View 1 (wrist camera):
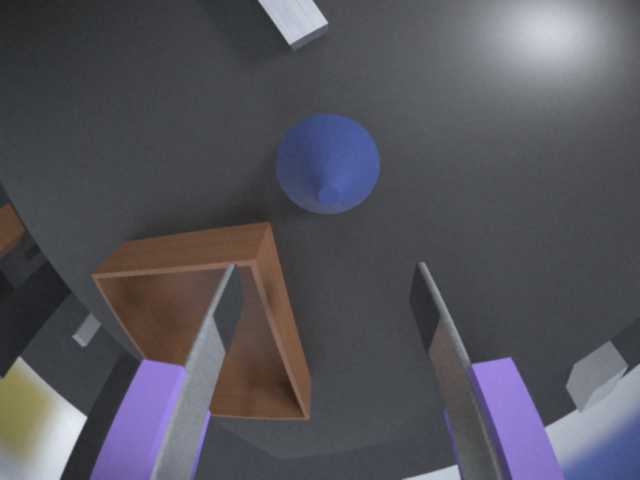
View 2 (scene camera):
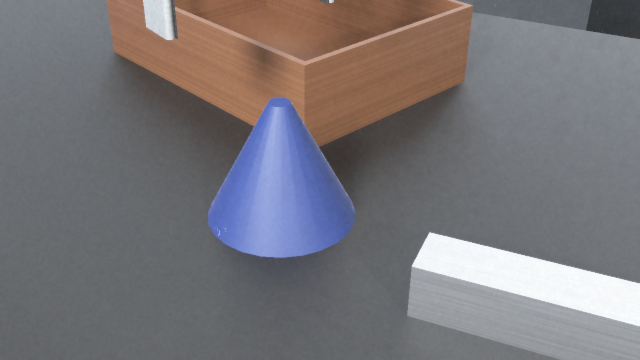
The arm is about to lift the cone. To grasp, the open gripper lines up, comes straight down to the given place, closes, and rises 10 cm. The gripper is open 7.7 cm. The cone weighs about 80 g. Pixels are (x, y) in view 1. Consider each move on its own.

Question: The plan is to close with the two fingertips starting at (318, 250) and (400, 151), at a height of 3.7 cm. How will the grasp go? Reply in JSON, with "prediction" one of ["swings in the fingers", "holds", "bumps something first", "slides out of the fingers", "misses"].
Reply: {"prediction": "slides out of the fingers"}

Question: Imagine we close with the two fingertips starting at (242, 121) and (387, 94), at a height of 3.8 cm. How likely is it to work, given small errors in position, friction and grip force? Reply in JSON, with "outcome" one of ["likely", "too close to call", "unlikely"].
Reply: {"outcome": "unlikely"}
